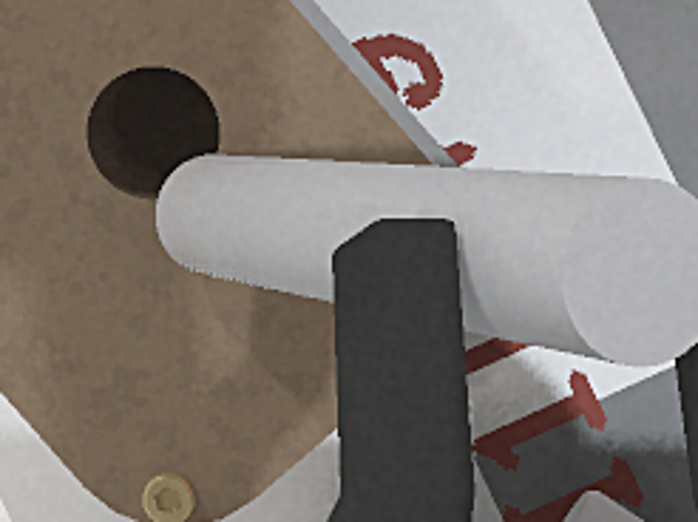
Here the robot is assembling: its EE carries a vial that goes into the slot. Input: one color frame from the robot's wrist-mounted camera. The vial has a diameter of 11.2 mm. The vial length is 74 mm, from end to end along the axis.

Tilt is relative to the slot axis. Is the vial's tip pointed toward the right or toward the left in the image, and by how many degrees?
Toward the left, 22°

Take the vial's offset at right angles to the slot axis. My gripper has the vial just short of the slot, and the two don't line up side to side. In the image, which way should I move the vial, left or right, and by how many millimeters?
Left, 5.3 mm

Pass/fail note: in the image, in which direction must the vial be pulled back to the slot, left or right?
Left

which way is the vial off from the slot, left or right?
right

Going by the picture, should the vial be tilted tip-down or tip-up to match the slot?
tip-up

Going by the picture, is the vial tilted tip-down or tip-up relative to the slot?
tip-down

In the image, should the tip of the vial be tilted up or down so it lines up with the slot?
up

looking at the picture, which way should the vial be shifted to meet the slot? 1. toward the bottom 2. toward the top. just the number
2
